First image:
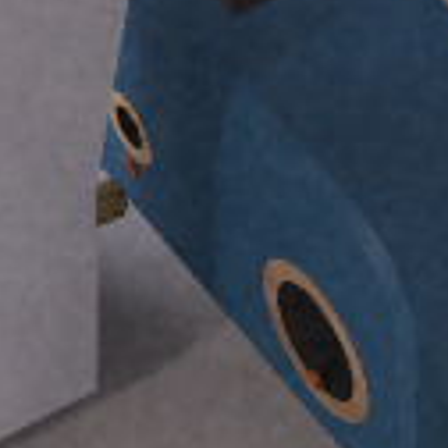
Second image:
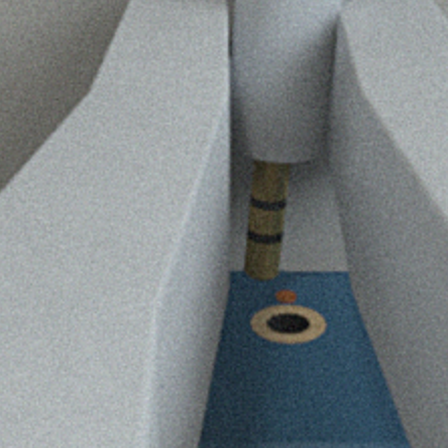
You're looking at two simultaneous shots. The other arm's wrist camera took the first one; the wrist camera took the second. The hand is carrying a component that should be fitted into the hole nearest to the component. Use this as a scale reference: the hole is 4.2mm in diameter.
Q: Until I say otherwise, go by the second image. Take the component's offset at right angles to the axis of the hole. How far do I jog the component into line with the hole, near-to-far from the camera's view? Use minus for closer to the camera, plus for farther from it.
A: -4.5 mm
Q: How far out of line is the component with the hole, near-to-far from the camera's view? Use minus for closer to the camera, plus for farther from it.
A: +4.5 mm
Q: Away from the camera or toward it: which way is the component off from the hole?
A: away
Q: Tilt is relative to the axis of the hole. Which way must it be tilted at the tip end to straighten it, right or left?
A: right
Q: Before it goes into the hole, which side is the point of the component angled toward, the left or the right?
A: It's angled toward the left.
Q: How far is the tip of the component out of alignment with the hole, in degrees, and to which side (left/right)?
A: 5 degrees, left
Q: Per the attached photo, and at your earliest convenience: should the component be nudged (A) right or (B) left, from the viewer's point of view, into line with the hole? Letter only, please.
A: A
